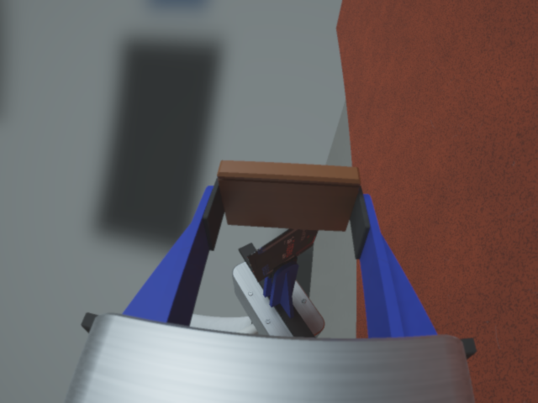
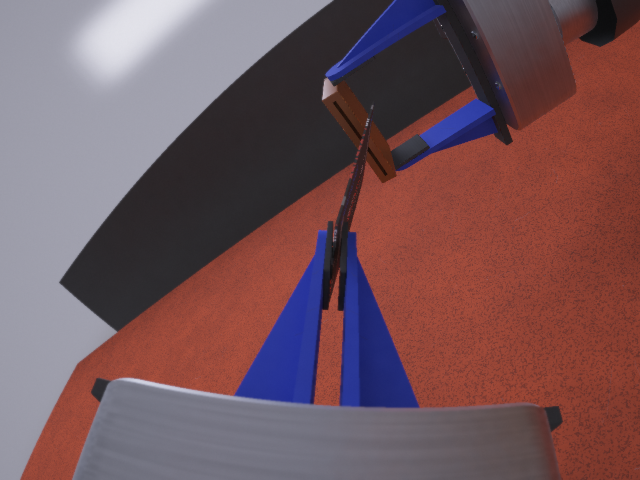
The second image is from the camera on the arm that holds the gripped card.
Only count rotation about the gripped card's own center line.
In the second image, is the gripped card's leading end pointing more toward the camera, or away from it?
away

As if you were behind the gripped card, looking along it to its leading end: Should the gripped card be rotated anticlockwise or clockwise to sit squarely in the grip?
anticlockwise

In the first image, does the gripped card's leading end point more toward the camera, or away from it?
toward

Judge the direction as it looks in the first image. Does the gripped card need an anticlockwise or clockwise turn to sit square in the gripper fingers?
clockwise
